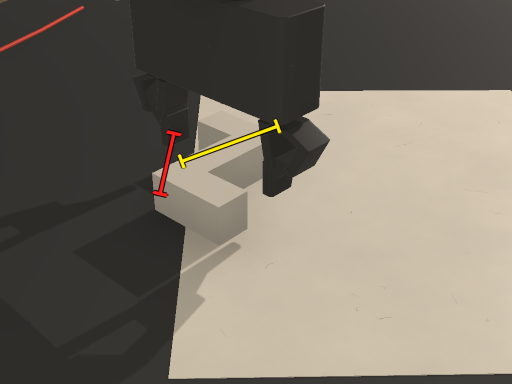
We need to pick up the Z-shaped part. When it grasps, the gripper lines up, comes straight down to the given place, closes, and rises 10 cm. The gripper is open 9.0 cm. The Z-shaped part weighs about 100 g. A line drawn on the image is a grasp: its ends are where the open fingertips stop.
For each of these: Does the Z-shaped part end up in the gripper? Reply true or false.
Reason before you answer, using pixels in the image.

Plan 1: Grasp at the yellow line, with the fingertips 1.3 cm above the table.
Open fingertips: (181, 161) and (277, 126)
Way in: clear.
The fingers overlap it by 1.5 cm from their tips.
Width at the pads: 2.7 cm
Once gripped, the pads press on it head-on.
Weight: about 100 g
Center of mass: (220, 170), 4.4 cm horizontally from the middle of where it's gripped
The pads can hold that.
Answer: true
